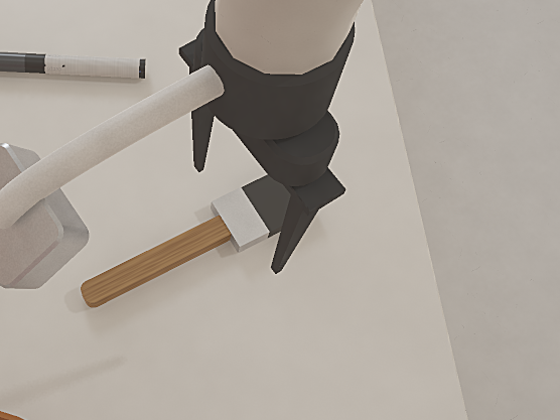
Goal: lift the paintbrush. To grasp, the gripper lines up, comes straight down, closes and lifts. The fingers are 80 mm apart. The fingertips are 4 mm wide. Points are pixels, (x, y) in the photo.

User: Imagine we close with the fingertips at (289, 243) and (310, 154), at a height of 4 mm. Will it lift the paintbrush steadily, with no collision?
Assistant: No
